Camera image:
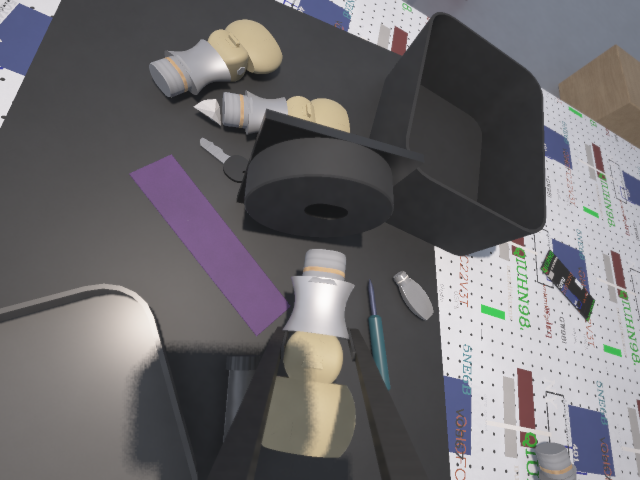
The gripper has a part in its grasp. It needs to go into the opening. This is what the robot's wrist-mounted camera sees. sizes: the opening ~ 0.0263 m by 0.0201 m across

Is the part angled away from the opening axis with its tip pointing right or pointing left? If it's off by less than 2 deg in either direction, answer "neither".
right

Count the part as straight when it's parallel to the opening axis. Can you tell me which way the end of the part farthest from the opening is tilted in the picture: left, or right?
Left

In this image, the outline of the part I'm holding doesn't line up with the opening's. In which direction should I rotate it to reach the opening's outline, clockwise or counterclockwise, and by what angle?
Clockwise, 20°.

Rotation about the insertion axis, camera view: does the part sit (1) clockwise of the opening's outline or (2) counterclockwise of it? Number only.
2

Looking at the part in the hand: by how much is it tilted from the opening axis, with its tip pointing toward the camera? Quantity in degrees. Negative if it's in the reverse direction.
-4

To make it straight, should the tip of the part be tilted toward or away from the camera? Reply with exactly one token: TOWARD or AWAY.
TOWARD

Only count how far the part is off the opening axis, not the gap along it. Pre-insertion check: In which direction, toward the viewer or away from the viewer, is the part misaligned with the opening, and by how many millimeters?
Away from the viewer, 9.5 mm

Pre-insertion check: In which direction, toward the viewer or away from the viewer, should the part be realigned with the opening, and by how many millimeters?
Toward the viewer, 9.5 mm

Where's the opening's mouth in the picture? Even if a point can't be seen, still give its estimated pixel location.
(326, 212)

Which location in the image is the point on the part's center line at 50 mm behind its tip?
(315, 343)

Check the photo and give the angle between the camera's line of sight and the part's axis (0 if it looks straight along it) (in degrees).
70 deg

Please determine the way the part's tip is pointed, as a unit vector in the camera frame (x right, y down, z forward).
[0.13, -0.92, 0.38]

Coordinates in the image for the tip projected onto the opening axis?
(325, 250)

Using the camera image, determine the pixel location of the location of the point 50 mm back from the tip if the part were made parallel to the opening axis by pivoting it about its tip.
(324, 344)

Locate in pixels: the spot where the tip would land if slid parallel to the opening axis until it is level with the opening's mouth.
(327, 218)
